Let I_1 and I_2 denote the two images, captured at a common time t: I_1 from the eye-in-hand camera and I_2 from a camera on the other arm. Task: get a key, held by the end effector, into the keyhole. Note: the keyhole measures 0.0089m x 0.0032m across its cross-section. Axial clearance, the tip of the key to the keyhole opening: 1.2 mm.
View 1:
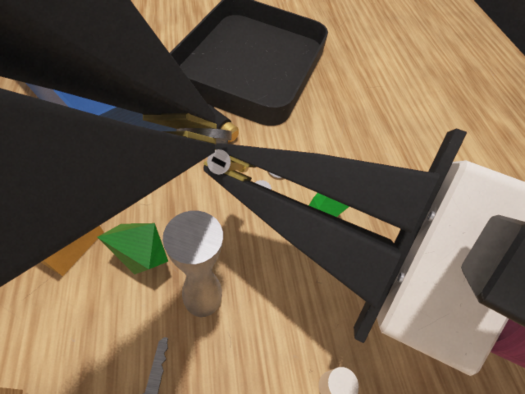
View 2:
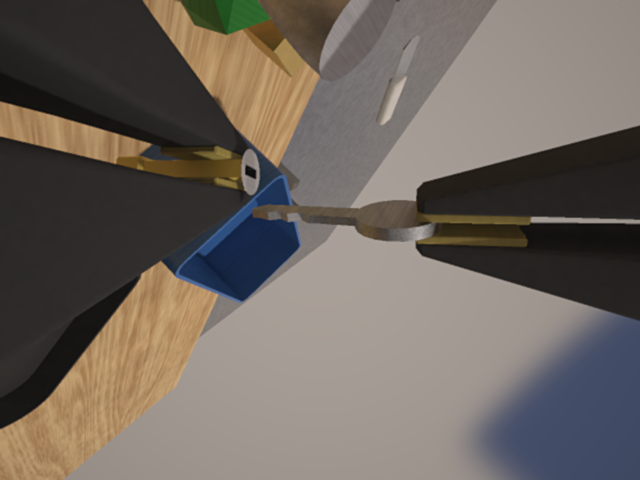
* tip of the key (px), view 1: [225, 141]
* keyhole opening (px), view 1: [218, 161]
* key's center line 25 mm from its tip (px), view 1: [215, 138]
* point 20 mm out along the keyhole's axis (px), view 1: [205, 161]
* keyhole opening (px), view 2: [250, 172]
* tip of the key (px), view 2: [254, 212]
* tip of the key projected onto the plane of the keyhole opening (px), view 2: [250, 212]
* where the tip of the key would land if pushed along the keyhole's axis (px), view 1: [225, 141]
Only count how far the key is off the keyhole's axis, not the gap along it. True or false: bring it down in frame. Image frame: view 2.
False
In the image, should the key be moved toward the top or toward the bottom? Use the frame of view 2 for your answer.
Top
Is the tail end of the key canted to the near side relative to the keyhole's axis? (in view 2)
yes
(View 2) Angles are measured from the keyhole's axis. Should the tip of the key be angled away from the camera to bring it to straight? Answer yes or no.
no
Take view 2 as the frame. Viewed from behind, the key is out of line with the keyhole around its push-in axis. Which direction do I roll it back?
Clockwise
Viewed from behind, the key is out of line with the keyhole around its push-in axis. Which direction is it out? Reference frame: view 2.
Counterclockwise
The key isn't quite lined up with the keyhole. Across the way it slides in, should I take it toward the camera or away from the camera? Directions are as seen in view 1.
away
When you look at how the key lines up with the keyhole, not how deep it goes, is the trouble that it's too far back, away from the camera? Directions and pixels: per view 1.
No
